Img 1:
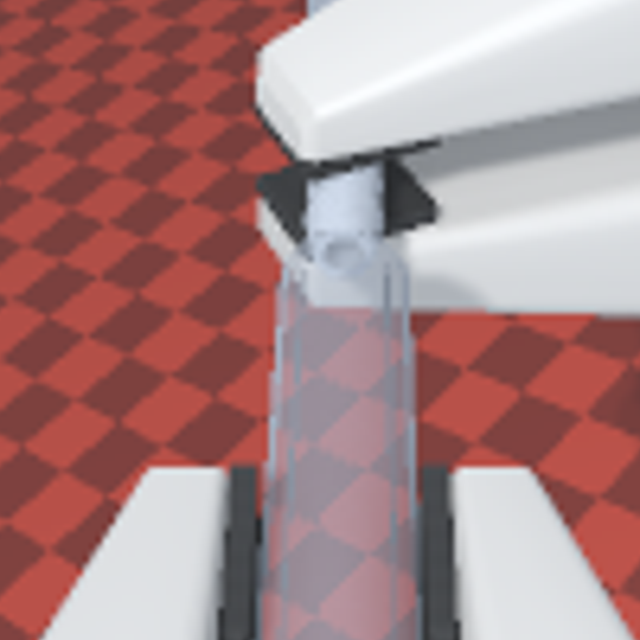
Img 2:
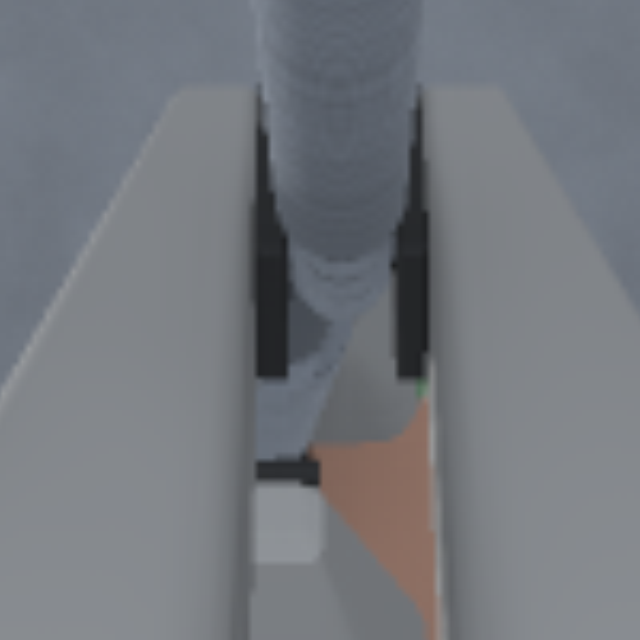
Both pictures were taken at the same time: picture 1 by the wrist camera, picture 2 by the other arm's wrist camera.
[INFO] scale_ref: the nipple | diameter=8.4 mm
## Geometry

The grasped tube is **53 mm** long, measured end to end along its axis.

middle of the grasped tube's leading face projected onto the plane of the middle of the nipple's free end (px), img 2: (280, 280)
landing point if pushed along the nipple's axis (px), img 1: (345, 215)
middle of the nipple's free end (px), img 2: (341, 279)
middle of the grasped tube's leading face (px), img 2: (283, 311)
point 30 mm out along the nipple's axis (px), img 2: (341, 360)
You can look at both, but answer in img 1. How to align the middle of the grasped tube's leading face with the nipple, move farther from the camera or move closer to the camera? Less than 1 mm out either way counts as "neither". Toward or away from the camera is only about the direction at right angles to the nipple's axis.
farther
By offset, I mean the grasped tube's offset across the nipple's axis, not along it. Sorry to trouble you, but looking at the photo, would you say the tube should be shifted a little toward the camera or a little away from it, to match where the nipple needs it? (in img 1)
away
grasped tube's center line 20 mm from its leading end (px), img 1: (342, 417)
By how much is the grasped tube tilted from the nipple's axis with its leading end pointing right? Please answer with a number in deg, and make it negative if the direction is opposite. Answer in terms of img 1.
0
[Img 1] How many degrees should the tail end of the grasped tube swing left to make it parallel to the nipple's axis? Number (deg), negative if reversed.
0
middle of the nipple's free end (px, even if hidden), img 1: (344, 254)
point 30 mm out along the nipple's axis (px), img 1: (342, 474)
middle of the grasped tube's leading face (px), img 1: (344, 282)
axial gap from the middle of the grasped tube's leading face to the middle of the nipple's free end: 10.4 mm
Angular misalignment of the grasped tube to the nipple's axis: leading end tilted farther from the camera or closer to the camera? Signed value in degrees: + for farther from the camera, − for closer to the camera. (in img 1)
5
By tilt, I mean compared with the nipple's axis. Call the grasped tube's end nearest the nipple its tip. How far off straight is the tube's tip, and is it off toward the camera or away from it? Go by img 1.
5°, away from the camera
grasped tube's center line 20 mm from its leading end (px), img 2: (270, 360)
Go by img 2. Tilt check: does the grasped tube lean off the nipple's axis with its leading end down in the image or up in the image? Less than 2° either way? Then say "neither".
neither
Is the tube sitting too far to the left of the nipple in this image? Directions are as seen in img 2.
Yes
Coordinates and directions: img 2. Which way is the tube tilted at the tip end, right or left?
Right
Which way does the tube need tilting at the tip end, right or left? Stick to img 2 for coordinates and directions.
Left
